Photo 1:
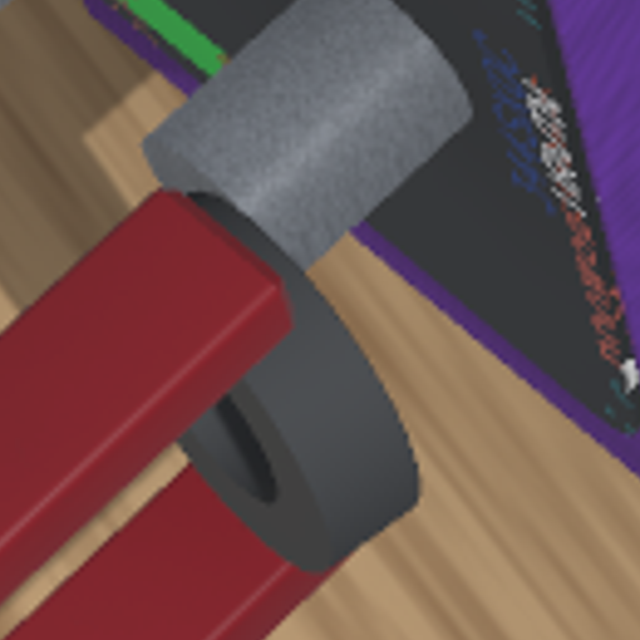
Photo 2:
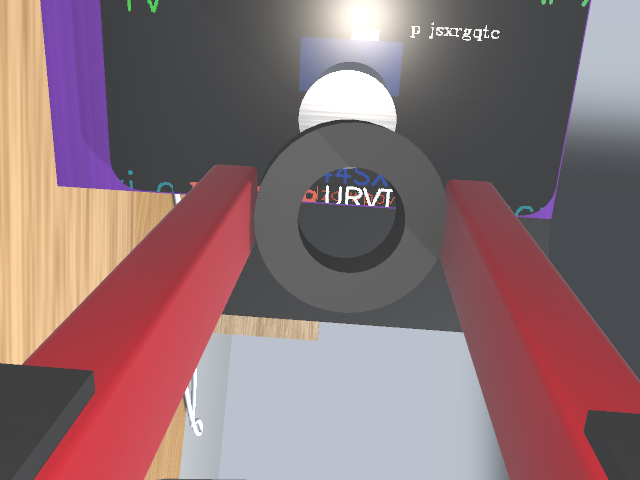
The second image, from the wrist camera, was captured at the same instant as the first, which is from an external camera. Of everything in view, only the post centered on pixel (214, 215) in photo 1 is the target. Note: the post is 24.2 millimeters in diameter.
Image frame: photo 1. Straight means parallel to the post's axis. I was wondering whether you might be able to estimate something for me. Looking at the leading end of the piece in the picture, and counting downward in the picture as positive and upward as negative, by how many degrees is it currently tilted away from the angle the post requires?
+8°

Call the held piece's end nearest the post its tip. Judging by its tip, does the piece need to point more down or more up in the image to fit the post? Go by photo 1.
up

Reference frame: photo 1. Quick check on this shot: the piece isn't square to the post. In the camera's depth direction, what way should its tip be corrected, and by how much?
Toward the camera, 3°

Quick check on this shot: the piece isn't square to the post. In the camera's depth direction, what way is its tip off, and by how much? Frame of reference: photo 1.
Away from the camera, 3°

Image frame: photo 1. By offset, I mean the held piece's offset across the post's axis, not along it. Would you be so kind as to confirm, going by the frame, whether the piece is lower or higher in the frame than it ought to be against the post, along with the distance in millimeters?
Lower, 18.4 mm

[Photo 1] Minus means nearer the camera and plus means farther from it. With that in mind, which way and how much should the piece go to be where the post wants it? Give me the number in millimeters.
+10.7 mm

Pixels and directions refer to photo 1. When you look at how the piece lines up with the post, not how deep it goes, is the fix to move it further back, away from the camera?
Yes
